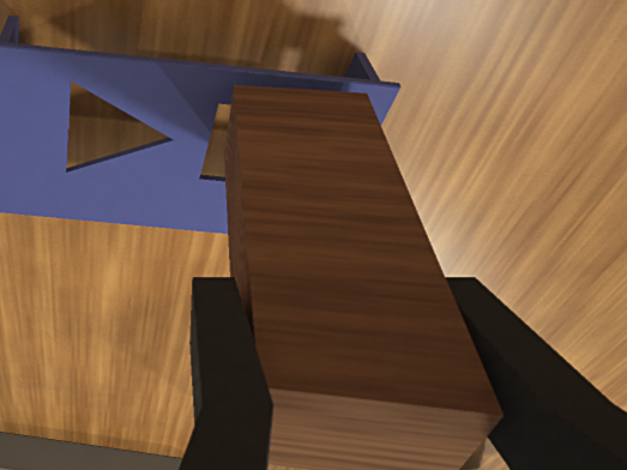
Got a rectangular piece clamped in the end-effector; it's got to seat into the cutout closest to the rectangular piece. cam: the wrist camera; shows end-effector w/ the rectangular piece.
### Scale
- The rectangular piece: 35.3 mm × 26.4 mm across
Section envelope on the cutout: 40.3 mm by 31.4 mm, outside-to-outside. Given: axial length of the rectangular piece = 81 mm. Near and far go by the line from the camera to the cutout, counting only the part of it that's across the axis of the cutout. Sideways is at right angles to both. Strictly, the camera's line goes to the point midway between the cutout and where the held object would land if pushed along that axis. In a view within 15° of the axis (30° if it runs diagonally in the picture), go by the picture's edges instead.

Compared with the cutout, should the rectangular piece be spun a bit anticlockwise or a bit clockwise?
clockwise
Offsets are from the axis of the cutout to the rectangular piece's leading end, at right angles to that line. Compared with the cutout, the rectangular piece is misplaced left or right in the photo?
Right
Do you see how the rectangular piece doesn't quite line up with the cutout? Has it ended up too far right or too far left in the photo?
It's ended up too far right.
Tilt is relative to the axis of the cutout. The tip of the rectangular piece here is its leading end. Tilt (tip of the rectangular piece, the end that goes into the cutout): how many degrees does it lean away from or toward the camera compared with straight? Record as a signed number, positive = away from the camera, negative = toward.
3°
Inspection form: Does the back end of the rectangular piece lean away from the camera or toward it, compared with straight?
The back end leans 3° toward the camera.
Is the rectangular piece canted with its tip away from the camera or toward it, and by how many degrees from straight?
Tip away from the camera, 3°
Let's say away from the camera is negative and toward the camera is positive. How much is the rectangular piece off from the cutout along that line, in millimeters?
+11.3 mm
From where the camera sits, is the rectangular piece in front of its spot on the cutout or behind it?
in front
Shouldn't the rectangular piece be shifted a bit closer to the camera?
No
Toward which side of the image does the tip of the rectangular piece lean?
Right
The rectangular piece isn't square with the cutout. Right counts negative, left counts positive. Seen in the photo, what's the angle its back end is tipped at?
4°
